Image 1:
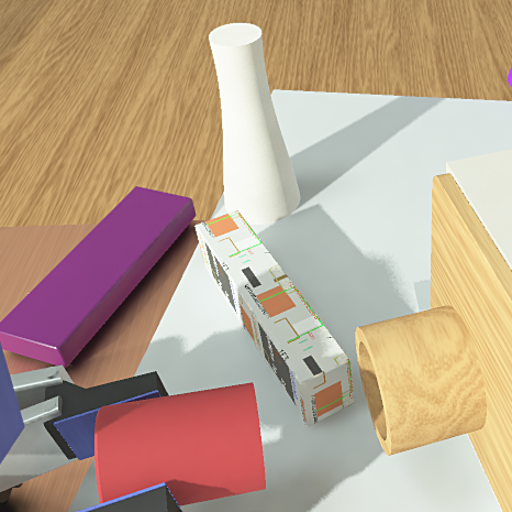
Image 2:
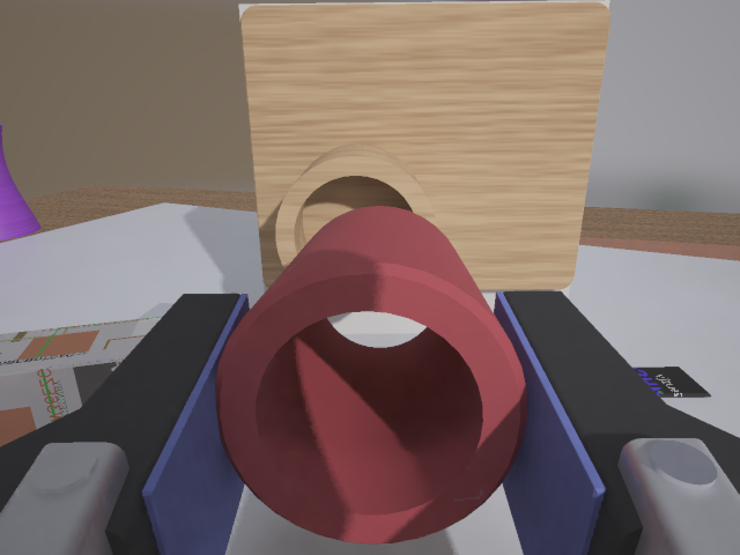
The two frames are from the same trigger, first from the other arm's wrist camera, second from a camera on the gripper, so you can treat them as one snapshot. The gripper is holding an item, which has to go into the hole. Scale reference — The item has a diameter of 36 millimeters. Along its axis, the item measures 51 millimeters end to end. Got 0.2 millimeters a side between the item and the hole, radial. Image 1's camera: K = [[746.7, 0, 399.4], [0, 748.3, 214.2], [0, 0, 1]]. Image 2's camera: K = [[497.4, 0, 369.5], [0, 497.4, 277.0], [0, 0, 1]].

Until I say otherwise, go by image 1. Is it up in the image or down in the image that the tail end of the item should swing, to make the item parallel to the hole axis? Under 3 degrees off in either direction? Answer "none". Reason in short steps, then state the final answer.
Leading end at (258, 434)
50 mm back along its center line: (106, 462)
If it were straight, that would be at (109, 475)
The difference has a component of 13.7 px up in the image
At about 3.12 px/mm, that's 13.7 / 3.12 = 4.4 mm
Its tail end leans asin(4.4 / 50) = 5° that way, so its leading end points down in the image
Answer: Down

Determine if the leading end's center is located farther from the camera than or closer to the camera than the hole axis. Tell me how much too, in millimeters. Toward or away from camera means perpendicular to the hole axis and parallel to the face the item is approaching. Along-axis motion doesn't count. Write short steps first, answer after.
Image 1: leading end at (258, 434), hole at (372, 390)
Image 2: leading end at (379, 291), hole at (356, 238)
Let g be the gap along the axis, d the offset away from image 1's camera, and s the offset downward in image 1
s ≈ 4.7 mm
In image 1 it looks 41.7 mm out along the axis: 0.99 g + 0.14 d = 41.7
In image 2 it looks 10.6 mm out along the axis: 0.27 g + 0.84 d + 0.48 s = 10.6
Solving: g = 42.7 mm, d = -3.8 mm
Answer: 3.8 mm closer

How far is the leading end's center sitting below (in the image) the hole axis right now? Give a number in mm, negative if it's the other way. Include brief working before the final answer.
Leading end at (258, 434), hole at (372, 390)
Gap along the axis ≈ 42.7 mm
Pushed straight in, it lands at (376, 402)
Its miss has a component of 13.2 px down in the image
Scale that way ≈ 2.83 px/mm
Offset = 13.2 / 2.83 = 4.7 mm
Answer: 4.7

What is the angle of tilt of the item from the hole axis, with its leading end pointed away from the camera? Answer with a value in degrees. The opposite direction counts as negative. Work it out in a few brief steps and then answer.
Leading end at (258, 434)
50 mm back along its center line: (106, 462)
If it were straight, that would be at (109, 475)
The difference has a component of 1.6 px closer to the camera
At about 0.64 px/mm, that's 1.6 / 0.64 = 2.5 mm
Its tail end leans asin(2.5 / 50) = 3° that way, so its leading end points farther from the camera
Answer: 3
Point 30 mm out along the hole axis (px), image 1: (291, 412)
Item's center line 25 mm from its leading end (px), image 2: (375, 334)
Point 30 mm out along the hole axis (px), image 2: (352, 272)
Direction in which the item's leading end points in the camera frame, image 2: [0.04, -0.26, 0.97]
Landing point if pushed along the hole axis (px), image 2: (376, 237)

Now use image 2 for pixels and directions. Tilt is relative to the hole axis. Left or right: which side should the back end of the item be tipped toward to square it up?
Right

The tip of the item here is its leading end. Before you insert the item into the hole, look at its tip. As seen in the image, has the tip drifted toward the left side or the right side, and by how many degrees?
The right side, 3 degrees
